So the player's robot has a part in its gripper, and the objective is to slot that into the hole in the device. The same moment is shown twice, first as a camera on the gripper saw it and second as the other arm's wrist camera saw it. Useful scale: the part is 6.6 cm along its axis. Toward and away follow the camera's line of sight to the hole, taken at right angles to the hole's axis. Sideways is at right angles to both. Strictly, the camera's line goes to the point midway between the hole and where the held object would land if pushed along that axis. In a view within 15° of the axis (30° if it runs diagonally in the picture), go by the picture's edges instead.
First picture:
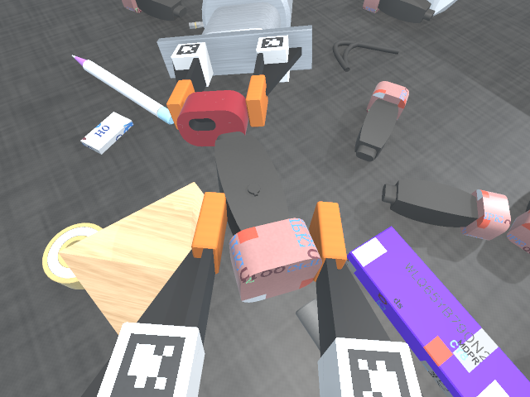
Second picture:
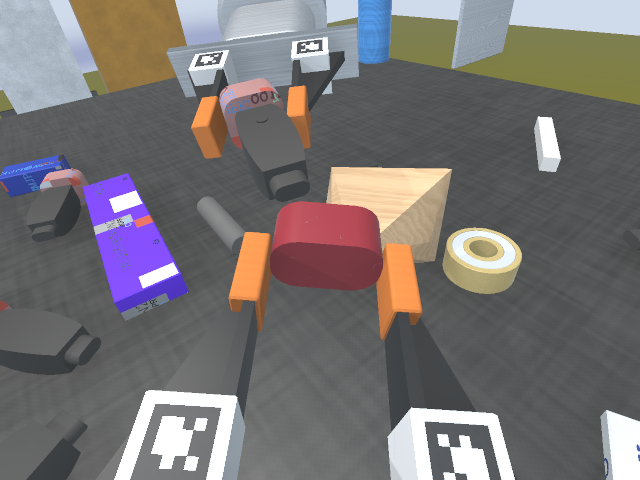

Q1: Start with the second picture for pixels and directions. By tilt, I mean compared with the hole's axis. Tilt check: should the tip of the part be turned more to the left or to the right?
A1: left
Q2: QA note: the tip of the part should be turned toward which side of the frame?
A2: Left
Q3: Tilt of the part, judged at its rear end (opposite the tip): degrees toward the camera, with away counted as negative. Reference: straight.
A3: -5°
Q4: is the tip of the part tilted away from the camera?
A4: no
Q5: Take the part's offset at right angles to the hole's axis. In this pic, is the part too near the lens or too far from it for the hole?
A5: Too near
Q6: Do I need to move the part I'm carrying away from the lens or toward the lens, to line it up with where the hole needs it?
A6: I need to move it away from the lens.
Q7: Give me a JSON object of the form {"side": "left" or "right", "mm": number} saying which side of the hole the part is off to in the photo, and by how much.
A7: {"side": "left", "mm": 15.5}
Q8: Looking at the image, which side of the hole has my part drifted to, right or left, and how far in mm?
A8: Left, 15.5 mm
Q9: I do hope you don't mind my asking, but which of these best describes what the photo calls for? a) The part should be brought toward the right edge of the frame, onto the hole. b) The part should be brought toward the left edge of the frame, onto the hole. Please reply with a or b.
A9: a
